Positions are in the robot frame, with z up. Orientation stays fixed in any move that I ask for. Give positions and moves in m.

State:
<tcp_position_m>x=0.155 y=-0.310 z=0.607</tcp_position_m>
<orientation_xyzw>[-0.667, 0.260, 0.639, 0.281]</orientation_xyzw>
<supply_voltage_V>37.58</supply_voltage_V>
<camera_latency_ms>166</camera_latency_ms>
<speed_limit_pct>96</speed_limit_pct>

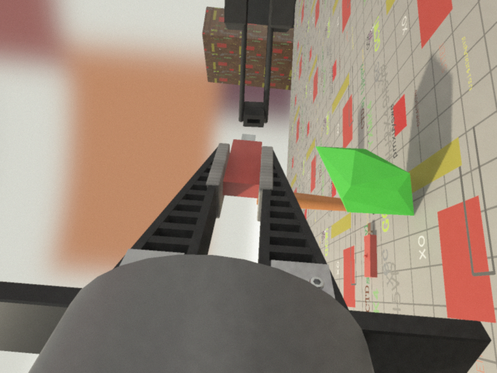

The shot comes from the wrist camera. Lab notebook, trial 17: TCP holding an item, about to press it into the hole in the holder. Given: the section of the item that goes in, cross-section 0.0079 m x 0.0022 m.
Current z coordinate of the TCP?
0.607
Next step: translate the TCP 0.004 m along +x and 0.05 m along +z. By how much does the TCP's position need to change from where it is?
x=0.004 y=0.000 z=0.050
